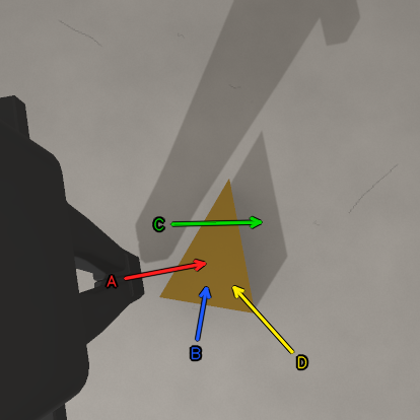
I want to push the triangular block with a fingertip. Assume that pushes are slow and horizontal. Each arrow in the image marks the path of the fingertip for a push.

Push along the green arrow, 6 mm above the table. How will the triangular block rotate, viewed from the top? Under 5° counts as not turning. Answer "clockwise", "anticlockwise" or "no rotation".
clockwise
